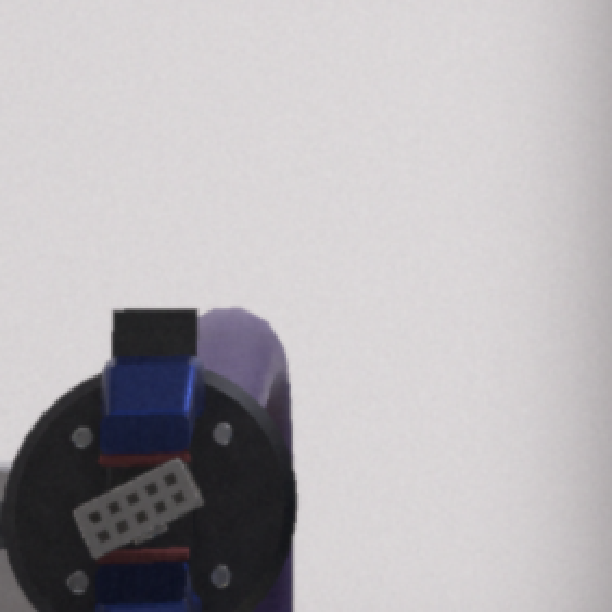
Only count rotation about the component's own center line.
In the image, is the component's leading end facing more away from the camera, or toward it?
toward
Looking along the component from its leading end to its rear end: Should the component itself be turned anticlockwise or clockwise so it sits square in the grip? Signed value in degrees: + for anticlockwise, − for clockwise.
-25
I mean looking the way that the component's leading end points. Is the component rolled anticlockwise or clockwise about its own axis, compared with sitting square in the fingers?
clockwise
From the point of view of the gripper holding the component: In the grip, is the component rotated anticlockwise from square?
no
